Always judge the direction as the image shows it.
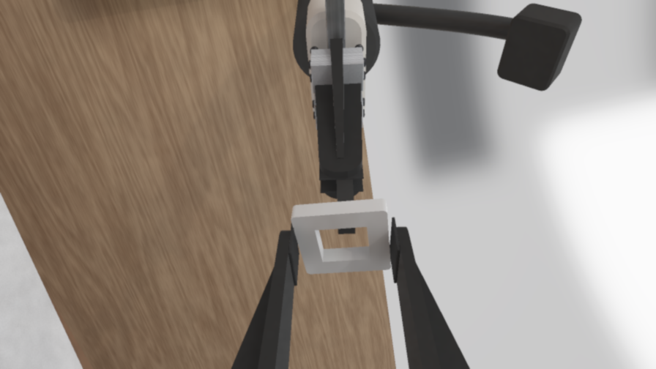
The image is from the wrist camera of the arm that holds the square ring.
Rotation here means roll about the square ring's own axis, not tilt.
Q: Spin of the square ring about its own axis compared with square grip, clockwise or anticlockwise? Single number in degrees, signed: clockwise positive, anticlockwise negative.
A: -5
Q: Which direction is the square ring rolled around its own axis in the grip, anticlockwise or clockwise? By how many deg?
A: 5 degrees anticlockwise
